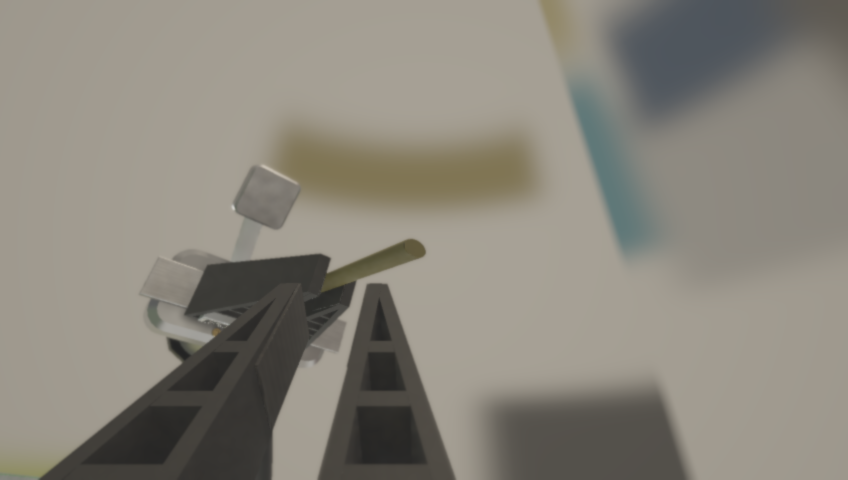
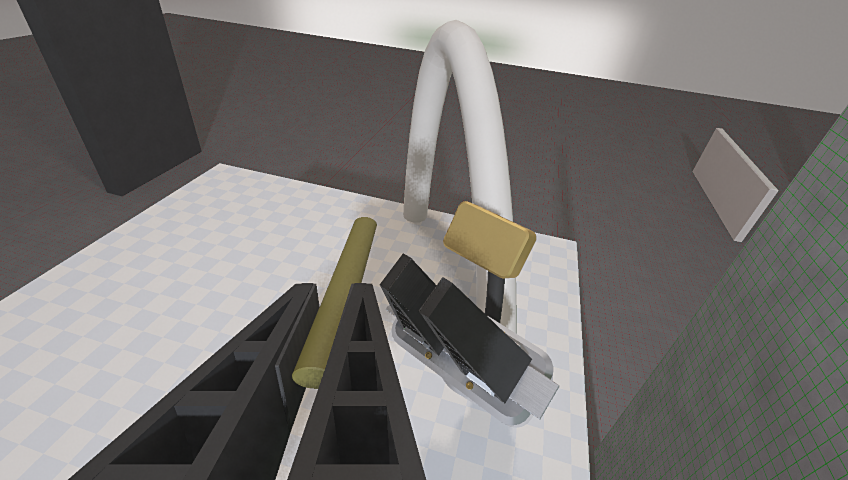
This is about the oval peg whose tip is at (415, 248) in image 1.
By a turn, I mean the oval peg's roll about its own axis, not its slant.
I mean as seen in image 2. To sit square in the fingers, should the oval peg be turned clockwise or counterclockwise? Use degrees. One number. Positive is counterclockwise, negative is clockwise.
5
